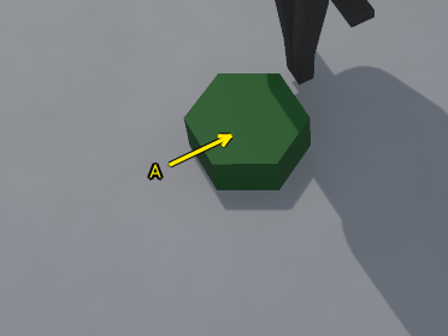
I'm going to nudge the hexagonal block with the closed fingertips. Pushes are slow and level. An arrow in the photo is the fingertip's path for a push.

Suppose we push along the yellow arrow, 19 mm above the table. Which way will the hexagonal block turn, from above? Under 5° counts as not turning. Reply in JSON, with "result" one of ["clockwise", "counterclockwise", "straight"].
{"result": "straight"}

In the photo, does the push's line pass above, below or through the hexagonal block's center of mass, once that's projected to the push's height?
Through it

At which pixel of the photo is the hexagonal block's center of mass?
(248, 131)

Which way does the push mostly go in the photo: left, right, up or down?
right

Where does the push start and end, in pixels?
From (170, 164) to (230, 136)
